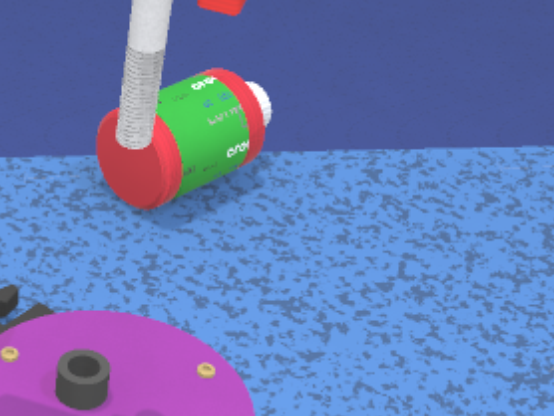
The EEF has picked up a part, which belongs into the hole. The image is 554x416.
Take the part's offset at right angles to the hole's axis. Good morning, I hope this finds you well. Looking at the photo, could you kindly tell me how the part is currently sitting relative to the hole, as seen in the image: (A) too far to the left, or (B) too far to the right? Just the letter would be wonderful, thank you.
B
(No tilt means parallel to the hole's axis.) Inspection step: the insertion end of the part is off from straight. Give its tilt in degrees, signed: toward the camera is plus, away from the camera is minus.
-8°
